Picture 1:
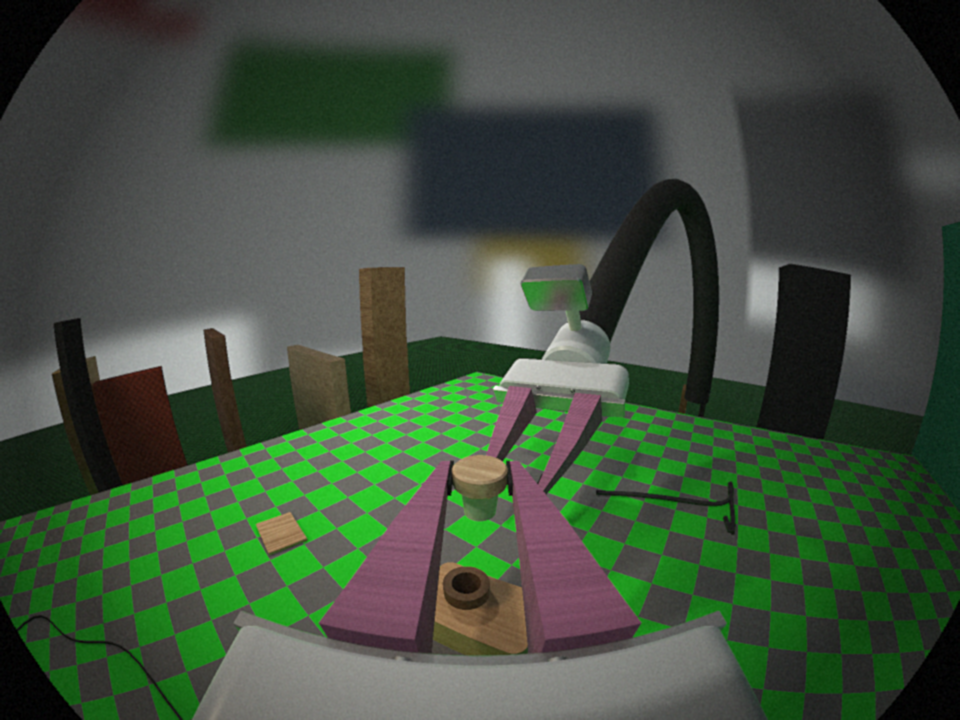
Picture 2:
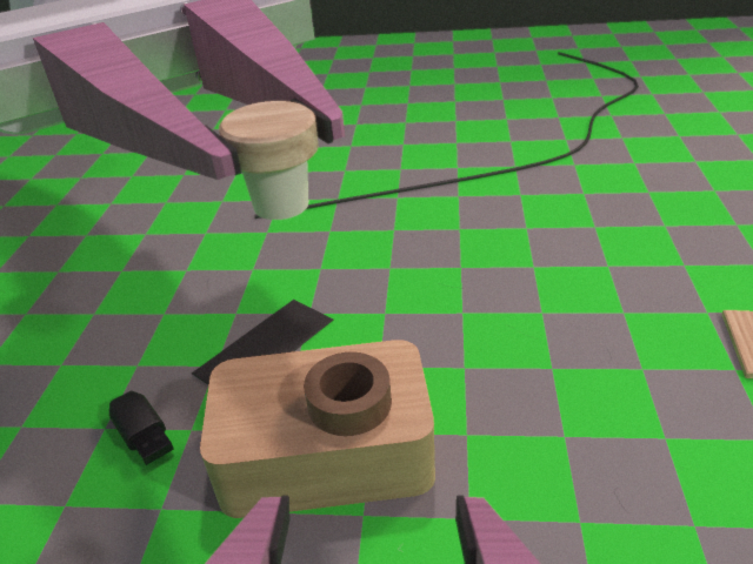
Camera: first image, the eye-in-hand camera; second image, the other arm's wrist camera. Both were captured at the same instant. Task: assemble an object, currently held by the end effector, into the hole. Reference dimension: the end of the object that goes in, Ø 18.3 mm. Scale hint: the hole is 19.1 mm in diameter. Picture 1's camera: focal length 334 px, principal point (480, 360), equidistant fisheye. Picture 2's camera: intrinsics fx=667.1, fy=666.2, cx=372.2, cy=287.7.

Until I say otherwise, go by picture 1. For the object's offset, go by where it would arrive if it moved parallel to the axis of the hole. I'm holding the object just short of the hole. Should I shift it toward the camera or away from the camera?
I should shift it away from the camera.
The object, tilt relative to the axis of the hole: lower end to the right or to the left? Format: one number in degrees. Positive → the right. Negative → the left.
0
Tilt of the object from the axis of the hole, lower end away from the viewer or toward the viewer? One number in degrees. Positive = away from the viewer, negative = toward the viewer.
-1
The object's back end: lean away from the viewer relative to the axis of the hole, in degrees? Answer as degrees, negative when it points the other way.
+1
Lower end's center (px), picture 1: (480, 511)
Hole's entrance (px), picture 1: (466, 582)
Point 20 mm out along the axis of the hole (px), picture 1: (465, 563)
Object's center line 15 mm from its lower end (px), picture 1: (479, 487)
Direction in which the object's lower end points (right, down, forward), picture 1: [0.00, 0.97, 0.22]
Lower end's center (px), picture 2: (281, 205)
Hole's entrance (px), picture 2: (346, 381)
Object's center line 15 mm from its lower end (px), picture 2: (273, 158)
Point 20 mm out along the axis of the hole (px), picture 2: (340, 338)
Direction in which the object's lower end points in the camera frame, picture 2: [0.07, 0.79, 0.61]
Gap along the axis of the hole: 70 mm
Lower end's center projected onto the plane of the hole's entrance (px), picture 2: (312, 377)
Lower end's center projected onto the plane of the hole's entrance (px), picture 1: (479, 593)
